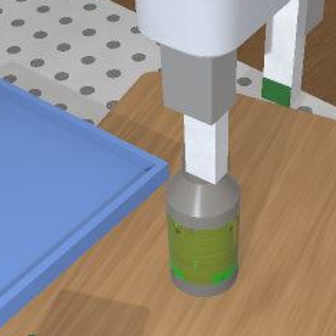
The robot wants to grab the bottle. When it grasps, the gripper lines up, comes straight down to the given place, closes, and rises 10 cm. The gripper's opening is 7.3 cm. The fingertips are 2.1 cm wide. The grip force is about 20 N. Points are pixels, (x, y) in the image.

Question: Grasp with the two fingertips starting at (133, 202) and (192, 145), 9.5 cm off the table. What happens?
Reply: It slips out as the fingers close.
